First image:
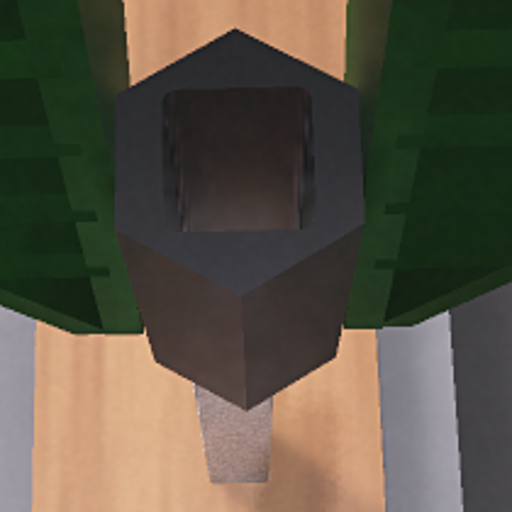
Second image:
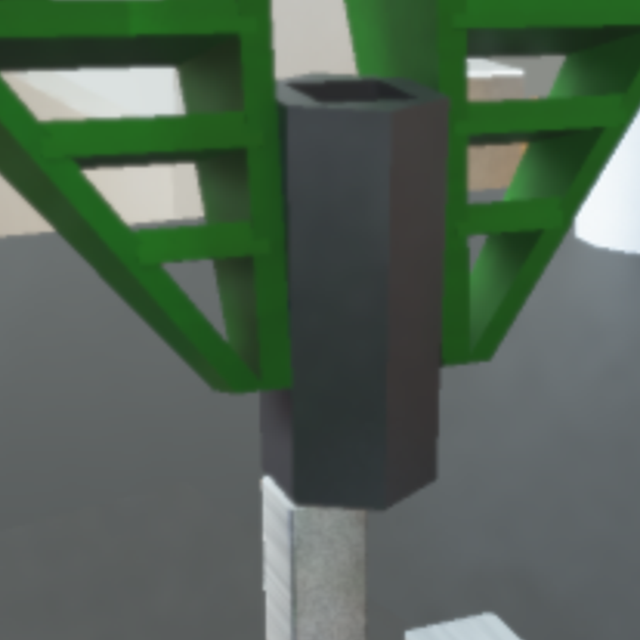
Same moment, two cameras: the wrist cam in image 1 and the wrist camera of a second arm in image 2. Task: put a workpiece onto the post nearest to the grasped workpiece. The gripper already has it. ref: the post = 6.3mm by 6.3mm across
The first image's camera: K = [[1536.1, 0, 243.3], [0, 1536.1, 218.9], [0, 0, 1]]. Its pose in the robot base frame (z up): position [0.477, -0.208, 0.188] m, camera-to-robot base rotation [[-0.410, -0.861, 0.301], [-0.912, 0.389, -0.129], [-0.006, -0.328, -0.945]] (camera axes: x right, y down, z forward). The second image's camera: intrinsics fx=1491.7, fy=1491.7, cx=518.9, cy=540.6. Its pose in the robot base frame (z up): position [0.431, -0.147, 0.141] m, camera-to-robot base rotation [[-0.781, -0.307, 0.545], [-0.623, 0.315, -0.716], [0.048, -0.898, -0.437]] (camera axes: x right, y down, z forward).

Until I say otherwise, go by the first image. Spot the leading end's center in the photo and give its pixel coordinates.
(244, 310)
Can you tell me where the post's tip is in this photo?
(227, 254)
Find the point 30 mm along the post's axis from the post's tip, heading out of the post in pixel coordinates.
(217, 52)
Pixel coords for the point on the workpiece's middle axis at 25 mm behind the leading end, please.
(238, 175)
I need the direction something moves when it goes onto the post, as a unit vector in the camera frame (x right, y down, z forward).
[0.01, 0.33, 0.94]
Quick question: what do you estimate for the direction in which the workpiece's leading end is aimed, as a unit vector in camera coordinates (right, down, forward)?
[0.01, 0.30, 0.95]
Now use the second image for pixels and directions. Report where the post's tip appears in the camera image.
(314, 487)
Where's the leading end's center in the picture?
(349, 477)
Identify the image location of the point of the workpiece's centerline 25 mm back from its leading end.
(350, 127)
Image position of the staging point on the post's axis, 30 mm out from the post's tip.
(309, 73)
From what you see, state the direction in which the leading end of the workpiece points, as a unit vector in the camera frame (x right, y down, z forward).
[-0.06, 0.89, 0.46]
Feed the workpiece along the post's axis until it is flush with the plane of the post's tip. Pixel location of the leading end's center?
(349, 507)
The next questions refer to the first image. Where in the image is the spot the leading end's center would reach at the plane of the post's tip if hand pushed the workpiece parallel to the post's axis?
(244, 320)
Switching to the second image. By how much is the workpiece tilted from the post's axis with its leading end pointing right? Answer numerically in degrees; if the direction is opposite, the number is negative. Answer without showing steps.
0
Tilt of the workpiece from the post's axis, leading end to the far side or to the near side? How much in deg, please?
Far side, 1°
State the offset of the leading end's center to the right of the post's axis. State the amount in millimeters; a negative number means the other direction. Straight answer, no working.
+2.5
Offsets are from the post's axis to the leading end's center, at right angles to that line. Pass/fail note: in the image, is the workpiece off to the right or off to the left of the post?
Off to the right
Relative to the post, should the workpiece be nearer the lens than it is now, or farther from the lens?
Farther
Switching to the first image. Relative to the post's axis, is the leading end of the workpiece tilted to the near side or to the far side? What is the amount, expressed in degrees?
Far side, 1°
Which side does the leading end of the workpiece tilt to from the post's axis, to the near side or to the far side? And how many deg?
Far side, 1°
